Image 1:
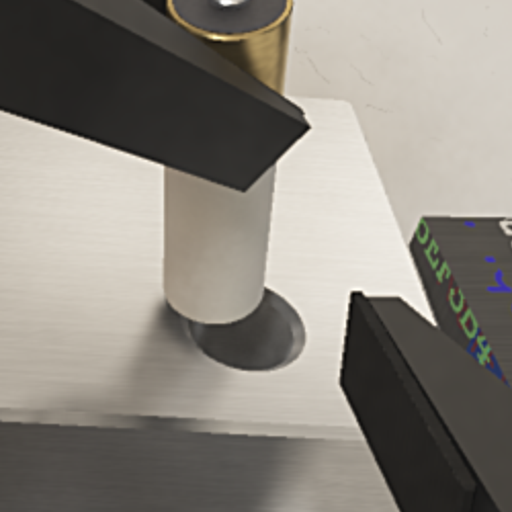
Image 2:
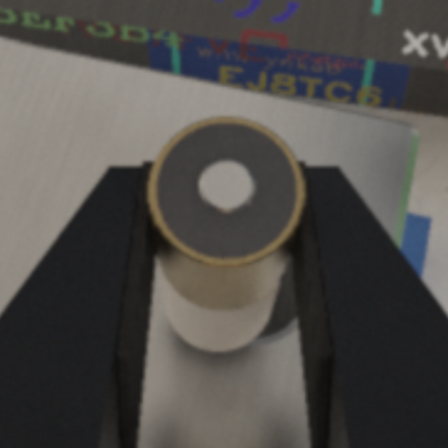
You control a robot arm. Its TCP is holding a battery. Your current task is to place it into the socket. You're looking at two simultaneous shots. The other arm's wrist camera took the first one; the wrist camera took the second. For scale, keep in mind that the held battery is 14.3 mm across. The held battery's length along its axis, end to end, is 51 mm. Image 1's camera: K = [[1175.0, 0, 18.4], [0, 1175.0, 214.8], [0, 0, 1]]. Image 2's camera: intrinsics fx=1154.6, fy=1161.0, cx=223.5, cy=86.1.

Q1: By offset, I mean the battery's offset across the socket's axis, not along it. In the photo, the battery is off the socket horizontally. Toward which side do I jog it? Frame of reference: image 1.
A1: The right side
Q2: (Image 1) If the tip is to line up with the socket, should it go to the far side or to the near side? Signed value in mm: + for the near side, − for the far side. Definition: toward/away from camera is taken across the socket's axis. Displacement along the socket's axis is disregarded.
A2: 1.4
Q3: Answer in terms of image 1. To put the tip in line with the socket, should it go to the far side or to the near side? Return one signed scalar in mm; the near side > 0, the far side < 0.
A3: 1.4
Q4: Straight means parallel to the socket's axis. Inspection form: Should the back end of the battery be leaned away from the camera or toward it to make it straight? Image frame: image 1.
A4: The back end should be leaned 8° away from the camera.
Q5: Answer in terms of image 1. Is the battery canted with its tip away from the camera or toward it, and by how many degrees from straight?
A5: Tip away from the camera, 8°
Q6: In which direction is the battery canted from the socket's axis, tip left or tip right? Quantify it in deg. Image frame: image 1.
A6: Right, 9 degrees
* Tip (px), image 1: [213, 286]
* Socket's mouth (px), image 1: [243, 323]
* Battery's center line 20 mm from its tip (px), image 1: [218, 187]
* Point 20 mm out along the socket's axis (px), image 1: [278, 220]
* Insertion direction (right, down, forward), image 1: [-0.11, 0.74, 0.66]
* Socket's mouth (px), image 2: [250, 280]
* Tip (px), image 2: [218, 296]
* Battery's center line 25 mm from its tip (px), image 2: [221, 252]
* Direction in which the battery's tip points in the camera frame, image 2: [-0.02, 0.36, 0.93]
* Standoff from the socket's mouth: 3.7 mm
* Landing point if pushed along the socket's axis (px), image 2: [218, 307]
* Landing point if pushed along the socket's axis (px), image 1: [207, 304]
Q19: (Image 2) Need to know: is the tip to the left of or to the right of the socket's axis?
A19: Left
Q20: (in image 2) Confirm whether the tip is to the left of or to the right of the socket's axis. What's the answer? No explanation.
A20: Left
